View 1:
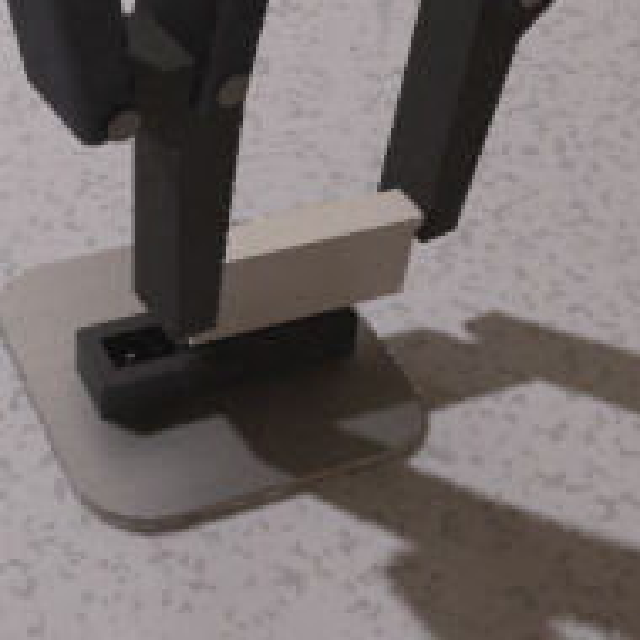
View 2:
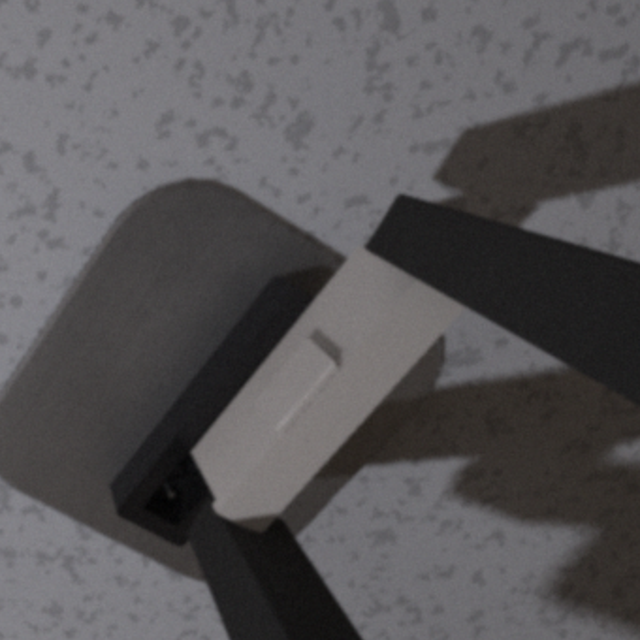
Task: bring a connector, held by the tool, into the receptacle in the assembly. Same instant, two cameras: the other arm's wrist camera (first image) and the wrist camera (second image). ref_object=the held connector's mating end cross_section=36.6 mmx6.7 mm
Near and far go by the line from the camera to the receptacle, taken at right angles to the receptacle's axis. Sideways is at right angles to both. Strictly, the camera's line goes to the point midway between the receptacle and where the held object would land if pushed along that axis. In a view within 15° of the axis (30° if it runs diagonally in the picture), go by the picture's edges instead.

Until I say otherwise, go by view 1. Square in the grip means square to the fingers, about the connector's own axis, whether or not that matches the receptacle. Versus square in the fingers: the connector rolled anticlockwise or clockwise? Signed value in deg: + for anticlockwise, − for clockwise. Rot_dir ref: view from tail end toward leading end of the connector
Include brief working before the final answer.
Across its leading end, its midline runs from (182, 332) to (391, 280)
Square in the fingers, that would run from (191, 344) to (381, 269)
So it's rolled about 9° clockwise
Answer: -9

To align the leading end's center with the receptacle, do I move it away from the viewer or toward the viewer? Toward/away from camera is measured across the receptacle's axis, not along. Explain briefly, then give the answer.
View 1: leading end at (289, 305), receptacle at (219, 325)
View 2: leading end at (287, 365), receptacle at (233, 429)
Let g be the gap along the axis, d the offset away from view 1's camera, and s the offset to the right in view 1
s ≈ 10.5 mm
In view 1 it looks 4.2 mm out along the axis: 0.72 g + 0.69 d - 0.02 s = 4.2
In view 2 it looks -4.1 mm out along the axis: 0.54 g - 0.84 d + 0.08 s = -4.1
Solving: g = 0.3 mm, d = 6.1 mm
Answer: Toward

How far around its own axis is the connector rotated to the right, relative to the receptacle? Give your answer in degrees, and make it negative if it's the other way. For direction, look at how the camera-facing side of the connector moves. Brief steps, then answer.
Across its leading end, its midline runs from (182, 332) to (391, 280)
Matched to the receptacle, that would run from (182, 332) to (391, 280)
So it's rolled about 0°
Answer: 0
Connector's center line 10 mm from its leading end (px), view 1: (296, 257)
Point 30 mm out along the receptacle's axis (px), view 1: (234, 172)
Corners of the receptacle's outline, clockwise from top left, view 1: (99, 338), (315, 284), (335, 312), (115, 369)
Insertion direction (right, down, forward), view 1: [-0.04, 0.74, 0.67]
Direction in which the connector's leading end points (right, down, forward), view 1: [-0.05, 0.74, 0.67]
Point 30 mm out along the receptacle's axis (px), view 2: (311, 548)
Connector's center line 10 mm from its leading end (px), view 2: (315, 394)
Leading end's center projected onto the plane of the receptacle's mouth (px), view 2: (286, 364)
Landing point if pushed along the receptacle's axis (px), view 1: (289, 307)
